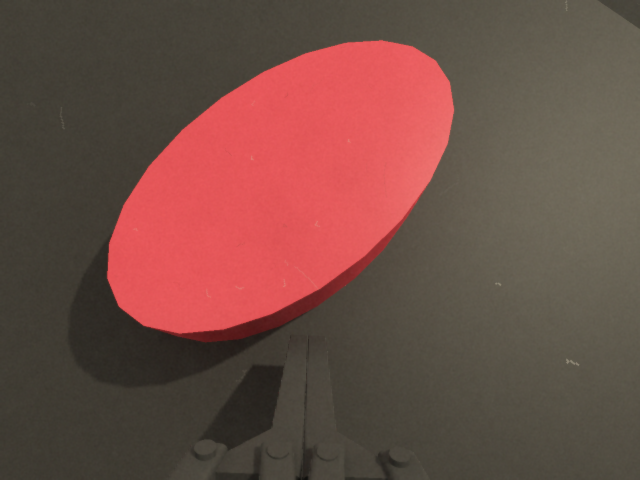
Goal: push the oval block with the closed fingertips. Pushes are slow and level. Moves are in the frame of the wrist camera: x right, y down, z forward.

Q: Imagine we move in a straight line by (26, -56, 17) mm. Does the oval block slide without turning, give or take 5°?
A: No.

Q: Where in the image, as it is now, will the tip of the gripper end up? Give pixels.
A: (381, 196)

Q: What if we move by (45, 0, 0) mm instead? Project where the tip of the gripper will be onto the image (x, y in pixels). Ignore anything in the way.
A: (446, 366)
